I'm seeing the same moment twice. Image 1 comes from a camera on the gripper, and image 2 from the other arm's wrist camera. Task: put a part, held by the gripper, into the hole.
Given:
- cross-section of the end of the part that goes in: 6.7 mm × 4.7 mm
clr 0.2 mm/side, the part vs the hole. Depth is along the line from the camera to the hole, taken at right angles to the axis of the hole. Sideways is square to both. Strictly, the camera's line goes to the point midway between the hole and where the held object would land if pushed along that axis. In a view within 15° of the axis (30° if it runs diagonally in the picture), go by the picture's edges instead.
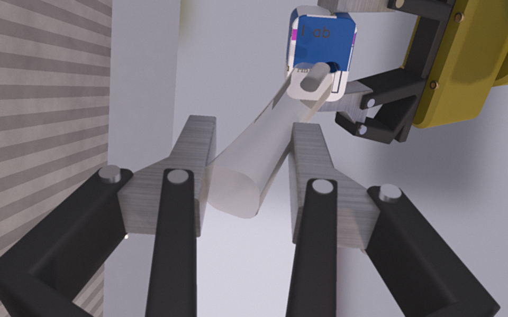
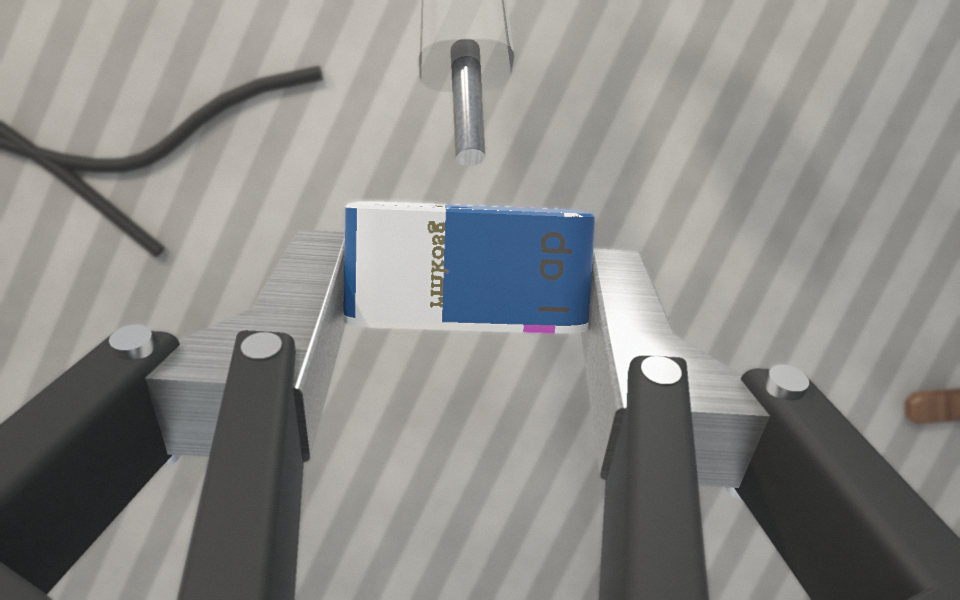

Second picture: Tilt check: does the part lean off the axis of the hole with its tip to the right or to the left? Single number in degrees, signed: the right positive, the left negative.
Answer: 4

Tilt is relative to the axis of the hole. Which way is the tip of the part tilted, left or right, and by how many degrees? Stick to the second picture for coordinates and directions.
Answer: Right, 4 degrees

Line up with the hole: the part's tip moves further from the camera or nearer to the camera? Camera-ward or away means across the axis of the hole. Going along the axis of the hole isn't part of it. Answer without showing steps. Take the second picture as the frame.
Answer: nearer

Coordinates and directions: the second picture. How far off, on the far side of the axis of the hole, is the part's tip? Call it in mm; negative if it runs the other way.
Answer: 4.8

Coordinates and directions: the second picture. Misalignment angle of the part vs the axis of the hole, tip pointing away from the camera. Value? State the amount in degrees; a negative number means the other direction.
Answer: -21

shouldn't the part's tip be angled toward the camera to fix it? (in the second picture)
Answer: no

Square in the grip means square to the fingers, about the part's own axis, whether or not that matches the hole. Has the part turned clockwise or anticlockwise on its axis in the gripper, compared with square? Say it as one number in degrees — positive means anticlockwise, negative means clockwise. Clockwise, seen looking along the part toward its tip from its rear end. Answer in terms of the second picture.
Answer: 1

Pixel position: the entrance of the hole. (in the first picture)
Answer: (330, 67)

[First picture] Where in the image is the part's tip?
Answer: (322, 67)

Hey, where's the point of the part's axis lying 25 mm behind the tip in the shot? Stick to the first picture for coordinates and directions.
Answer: (302, 93)

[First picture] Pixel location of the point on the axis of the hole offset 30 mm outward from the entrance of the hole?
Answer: (341, 98)

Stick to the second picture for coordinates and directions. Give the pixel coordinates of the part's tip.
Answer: (470, 157)

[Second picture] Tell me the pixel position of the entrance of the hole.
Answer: (452, 207)

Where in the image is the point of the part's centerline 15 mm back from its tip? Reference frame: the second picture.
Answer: (466, 68)

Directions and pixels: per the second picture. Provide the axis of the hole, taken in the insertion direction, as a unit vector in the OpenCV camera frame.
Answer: [-0.04, 0.99, 0.15]

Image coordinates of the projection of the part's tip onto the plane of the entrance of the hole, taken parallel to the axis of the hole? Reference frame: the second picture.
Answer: (468, 206)

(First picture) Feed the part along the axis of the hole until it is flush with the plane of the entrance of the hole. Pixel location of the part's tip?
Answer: (320, 61)
